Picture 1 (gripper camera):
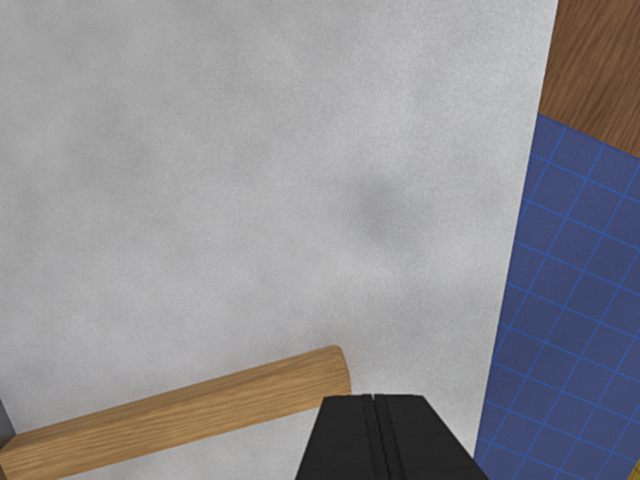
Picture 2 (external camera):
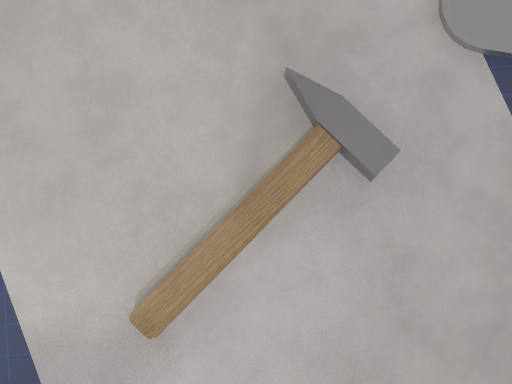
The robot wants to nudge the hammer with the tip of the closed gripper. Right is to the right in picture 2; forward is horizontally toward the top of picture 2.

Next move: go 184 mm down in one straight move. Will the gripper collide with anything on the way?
No
